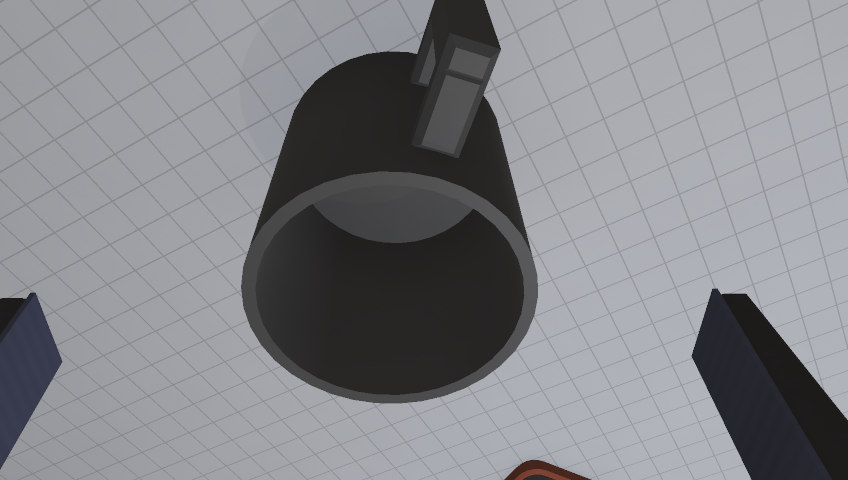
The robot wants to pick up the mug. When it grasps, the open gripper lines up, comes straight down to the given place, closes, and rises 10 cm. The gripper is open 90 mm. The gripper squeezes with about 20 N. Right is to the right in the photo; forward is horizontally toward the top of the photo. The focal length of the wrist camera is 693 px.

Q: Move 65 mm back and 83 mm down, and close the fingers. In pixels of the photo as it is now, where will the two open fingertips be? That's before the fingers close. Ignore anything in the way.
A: (241, 305) and (551, 303)

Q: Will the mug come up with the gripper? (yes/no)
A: yes
